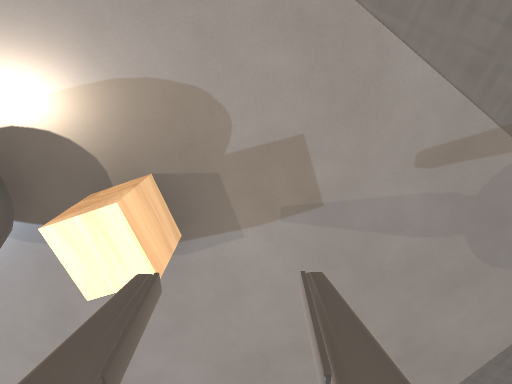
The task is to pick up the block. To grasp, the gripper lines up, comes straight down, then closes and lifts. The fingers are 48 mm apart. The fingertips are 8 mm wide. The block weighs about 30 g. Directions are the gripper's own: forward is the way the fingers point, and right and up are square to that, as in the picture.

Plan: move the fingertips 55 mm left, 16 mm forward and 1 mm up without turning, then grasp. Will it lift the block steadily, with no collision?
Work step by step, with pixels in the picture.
Open fingertips: [37, 255] and [157, 254]
Their height above the table: 40 mm
Way in: clear.
Between the pads: nothing. They close 3 mm short of it.
Answer: No.

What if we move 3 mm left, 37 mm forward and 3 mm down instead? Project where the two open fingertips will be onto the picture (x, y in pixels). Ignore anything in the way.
[179, 237] and [281, 235]
